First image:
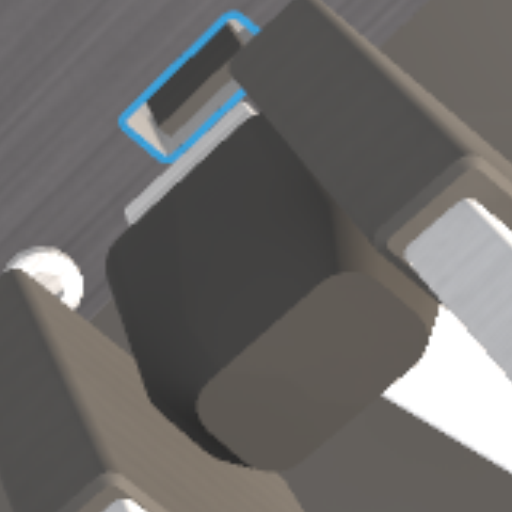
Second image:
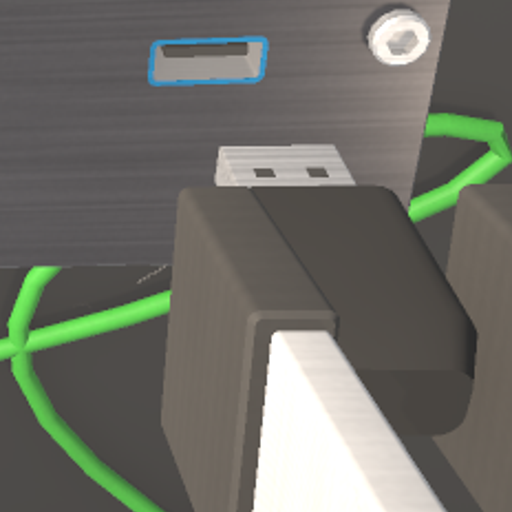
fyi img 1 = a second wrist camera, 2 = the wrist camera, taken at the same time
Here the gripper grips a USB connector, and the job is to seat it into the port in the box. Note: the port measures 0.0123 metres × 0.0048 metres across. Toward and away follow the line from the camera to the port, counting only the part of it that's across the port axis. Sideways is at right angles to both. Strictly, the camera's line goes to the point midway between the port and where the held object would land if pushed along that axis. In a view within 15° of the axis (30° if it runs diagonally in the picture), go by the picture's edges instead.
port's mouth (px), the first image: x=199, y=88
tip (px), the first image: x=203, y=174
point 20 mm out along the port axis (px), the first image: x=240, y=157
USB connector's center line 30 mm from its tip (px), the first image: x=279, y=315
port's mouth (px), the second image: x=207, y=61
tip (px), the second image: x=273, y=162
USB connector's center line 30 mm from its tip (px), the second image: x=356, y=334
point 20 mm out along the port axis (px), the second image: x=247, y=145
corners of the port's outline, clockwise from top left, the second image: x=156, y=44, x=263, y=41, x=258, y=77, x=152, y=81
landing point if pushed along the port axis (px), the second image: x=228, y=71
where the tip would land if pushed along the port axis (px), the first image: x=163, y=98
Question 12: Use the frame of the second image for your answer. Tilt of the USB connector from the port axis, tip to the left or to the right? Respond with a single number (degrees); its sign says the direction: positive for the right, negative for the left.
0
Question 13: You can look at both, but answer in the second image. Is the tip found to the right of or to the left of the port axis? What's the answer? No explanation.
right
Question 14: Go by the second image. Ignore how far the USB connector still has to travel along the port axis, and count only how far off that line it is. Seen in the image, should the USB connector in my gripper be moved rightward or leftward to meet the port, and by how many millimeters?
Leftward, 2 mm
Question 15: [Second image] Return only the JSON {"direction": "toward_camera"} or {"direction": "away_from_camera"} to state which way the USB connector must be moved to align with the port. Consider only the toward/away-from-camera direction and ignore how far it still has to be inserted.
{"direction": "toward_camera"}
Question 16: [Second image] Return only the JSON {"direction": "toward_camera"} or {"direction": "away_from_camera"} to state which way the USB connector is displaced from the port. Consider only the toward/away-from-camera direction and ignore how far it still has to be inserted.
{"direction": "away_from_camera"}
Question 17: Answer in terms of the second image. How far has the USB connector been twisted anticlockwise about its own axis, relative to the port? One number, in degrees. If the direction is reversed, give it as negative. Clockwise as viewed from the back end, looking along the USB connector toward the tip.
-1
